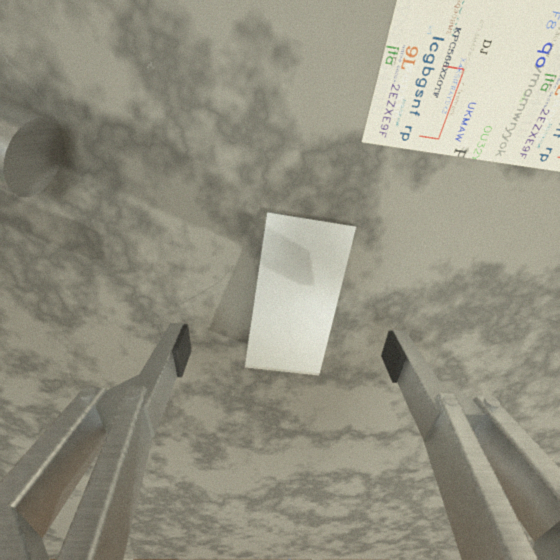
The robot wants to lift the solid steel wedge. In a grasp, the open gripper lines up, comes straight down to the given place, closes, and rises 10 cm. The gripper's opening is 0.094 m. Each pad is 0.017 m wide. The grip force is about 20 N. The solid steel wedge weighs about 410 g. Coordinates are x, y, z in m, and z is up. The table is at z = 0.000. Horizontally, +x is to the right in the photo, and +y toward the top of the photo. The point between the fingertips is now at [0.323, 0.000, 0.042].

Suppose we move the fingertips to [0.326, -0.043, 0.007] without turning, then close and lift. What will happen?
It's held firmly, and lifts cleanly.
